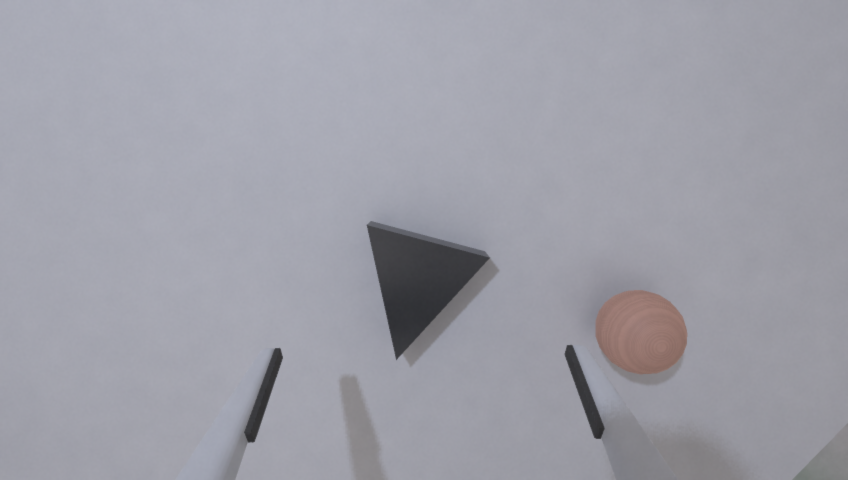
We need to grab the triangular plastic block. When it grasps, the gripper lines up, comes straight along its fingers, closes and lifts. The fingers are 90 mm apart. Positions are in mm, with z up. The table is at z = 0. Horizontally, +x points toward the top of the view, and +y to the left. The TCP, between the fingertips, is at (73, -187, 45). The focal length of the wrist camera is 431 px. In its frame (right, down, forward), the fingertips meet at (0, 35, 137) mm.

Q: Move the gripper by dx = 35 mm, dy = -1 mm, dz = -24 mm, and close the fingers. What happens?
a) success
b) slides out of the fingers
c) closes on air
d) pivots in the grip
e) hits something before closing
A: c
